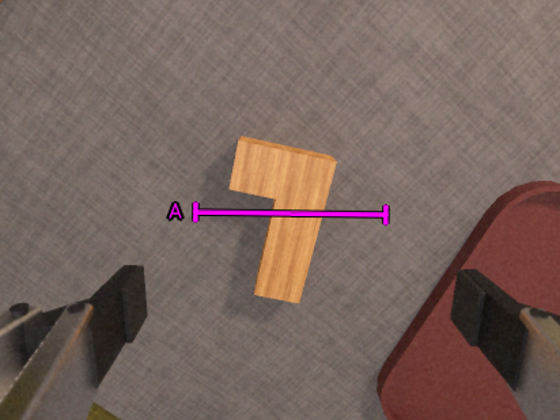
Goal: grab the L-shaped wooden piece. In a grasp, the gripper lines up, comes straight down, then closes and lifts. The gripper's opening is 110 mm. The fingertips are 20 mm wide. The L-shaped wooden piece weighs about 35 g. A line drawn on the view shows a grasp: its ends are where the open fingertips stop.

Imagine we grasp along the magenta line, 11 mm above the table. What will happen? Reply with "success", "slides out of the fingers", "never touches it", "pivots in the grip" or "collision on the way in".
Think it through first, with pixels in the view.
Open fingertips: (195, 212) and (385, 214)
Way in: clear.
The fingers overlap it by 8 mm from their tips.
Width at the pads: 30 mm
Once gripped, the pads press on it about 5° from head-on.
Weight: about 35 g
Center of mass: (285, 212), 6 mm horizontally from the middle of where it's gripped
The pads can hold that.
Answer: success
